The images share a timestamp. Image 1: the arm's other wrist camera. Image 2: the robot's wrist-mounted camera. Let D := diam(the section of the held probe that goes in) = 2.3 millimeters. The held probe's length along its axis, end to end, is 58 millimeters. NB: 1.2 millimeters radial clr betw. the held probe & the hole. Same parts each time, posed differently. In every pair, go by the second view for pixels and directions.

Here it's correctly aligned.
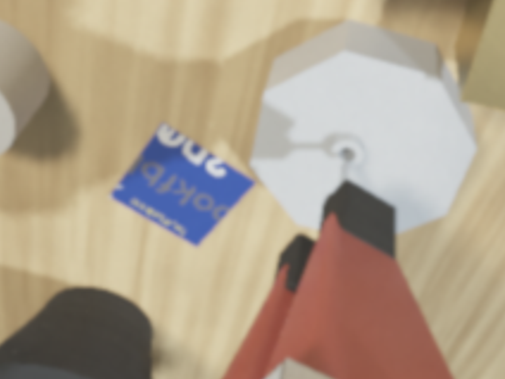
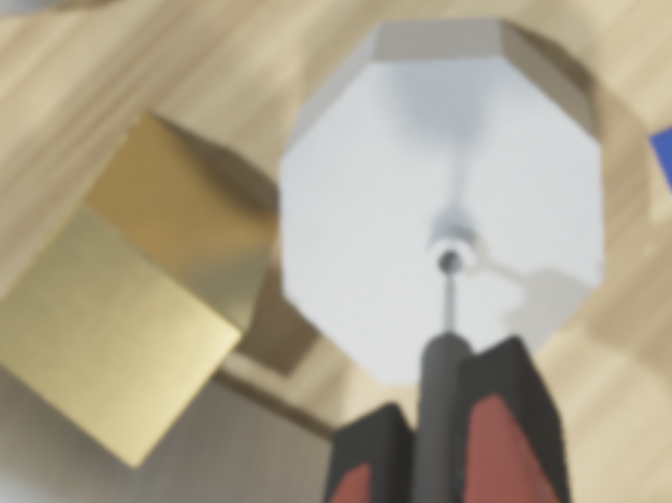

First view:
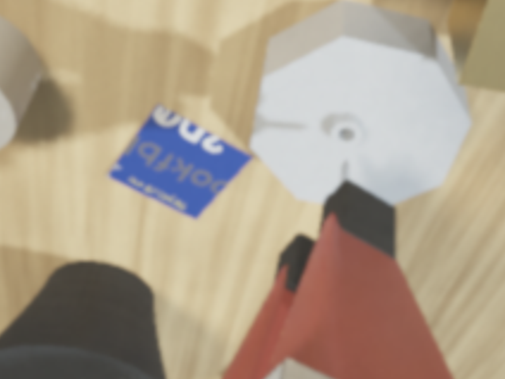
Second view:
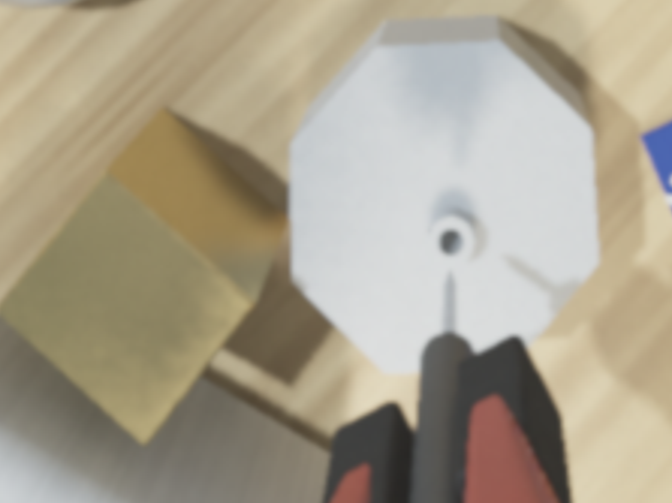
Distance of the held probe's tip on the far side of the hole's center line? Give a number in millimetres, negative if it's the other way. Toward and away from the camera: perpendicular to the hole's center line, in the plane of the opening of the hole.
-0.2
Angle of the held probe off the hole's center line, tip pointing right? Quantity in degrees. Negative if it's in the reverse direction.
-1
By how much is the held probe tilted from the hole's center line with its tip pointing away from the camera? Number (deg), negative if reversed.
-7
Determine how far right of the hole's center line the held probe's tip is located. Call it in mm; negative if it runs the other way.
0.1
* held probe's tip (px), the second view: (450, 271)
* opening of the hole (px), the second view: (450, 242)

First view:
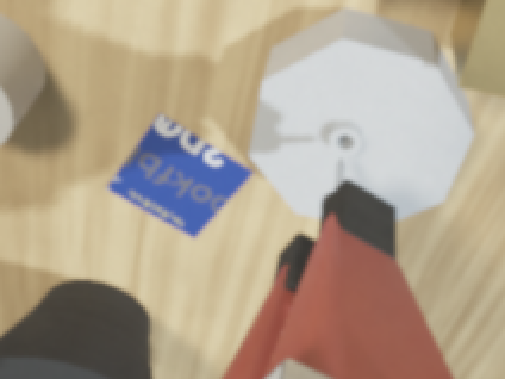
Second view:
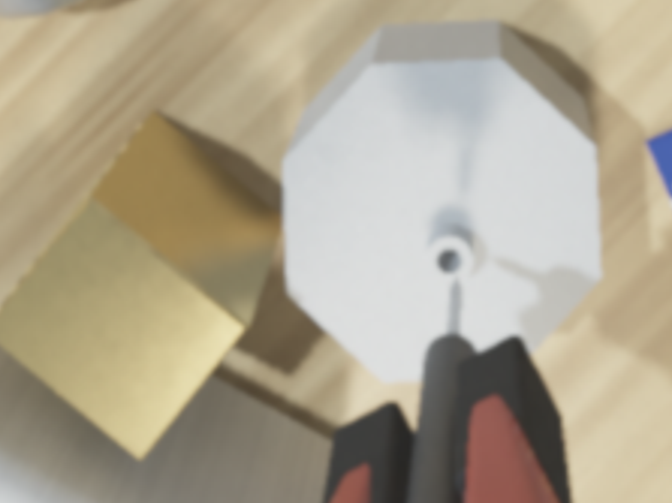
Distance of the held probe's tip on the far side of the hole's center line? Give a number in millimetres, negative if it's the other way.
-0.8
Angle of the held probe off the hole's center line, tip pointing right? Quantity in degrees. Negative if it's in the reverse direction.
1
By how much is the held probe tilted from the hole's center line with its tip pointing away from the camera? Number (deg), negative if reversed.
1
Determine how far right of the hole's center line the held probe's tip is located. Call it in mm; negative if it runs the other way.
1.5
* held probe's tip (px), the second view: (456, 276)
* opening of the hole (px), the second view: (449, 261)

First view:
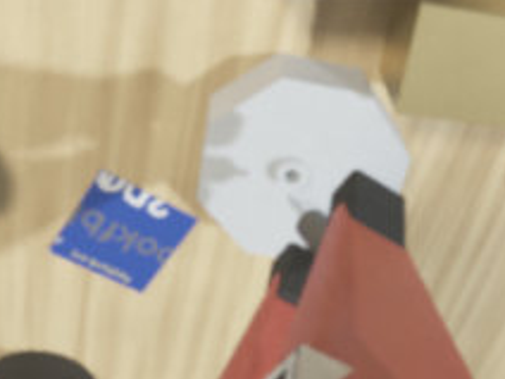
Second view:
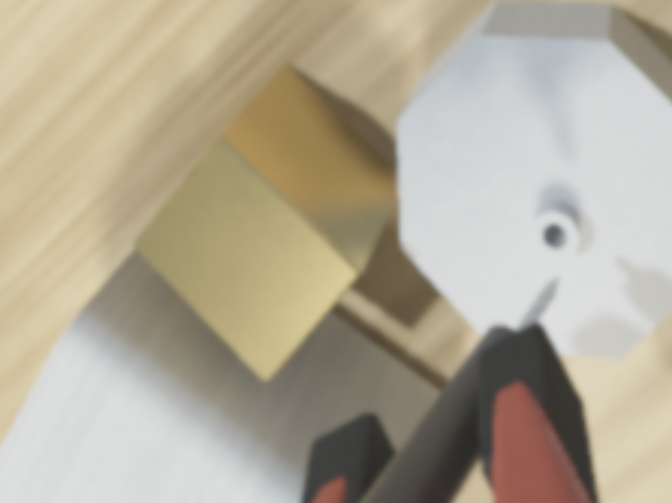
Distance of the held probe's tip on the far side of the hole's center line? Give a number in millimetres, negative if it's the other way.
0.5
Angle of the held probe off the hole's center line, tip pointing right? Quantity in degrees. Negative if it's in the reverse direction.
18
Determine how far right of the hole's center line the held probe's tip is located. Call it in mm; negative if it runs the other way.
1.7
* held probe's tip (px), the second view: (559, 277)
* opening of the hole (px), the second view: (554, 236)
